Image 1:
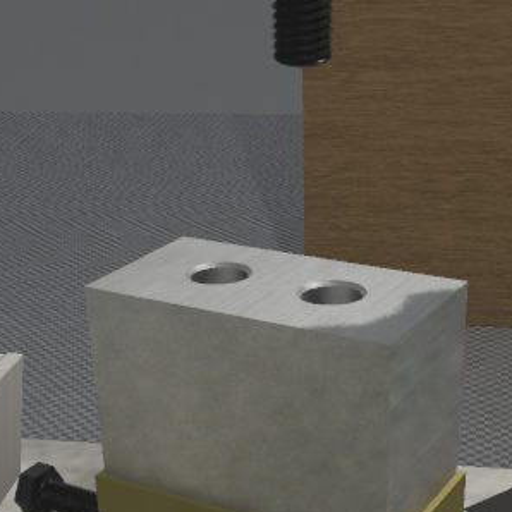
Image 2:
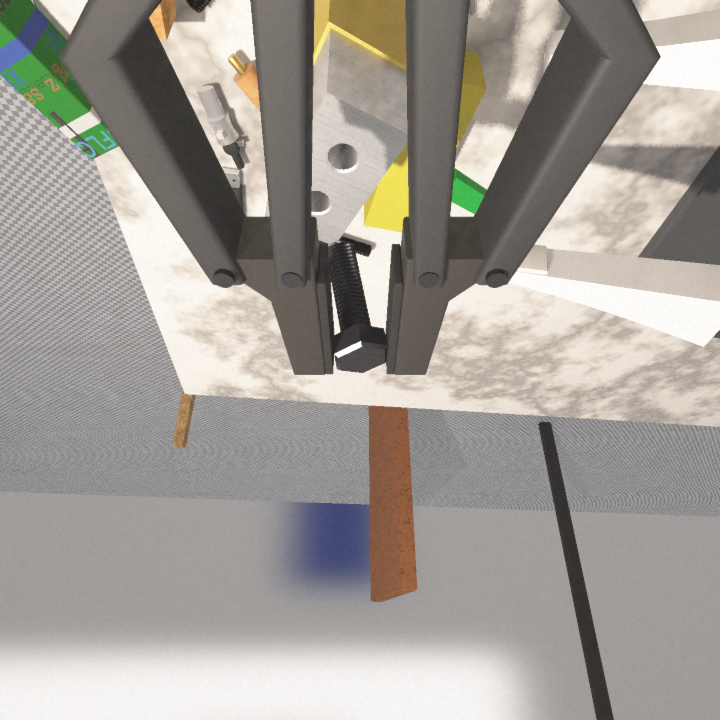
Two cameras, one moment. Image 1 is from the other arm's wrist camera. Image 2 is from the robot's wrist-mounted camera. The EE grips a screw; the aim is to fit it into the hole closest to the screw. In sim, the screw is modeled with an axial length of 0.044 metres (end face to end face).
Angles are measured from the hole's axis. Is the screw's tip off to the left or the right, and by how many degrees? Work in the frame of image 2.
The left, 10°

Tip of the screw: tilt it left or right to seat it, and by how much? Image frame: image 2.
Right by 10°

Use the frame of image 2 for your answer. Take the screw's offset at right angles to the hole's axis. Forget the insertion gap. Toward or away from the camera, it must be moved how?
Toward the camera

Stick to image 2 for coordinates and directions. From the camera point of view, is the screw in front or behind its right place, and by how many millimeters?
Behind, 4.8 mm
